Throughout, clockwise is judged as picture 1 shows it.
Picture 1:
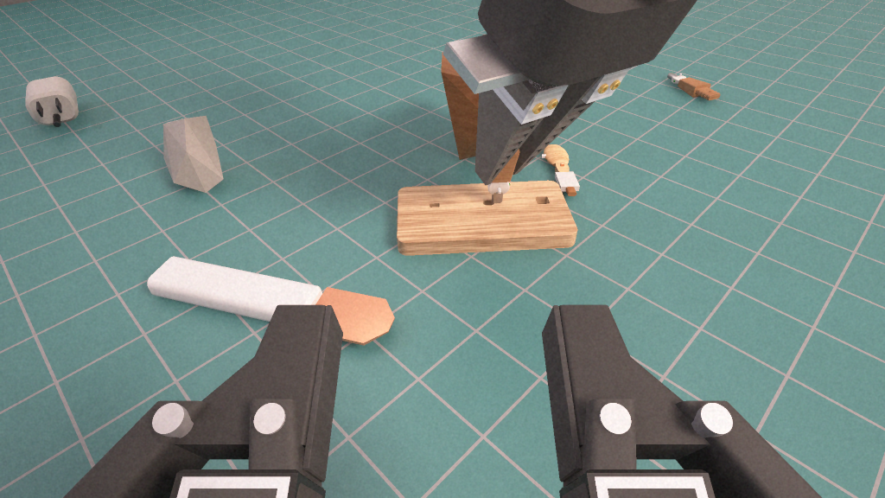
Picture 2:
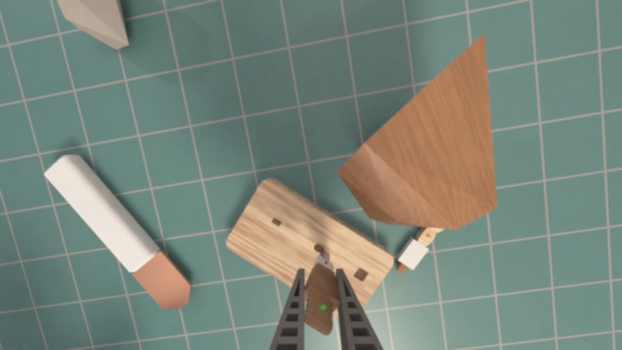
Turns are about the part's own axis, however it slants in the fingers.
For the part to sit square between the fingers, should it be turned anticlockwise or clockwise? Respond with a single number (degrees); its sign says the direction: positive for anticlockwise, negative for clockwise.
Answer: 31.0
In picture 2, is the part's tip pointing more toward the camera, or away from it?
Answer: Away
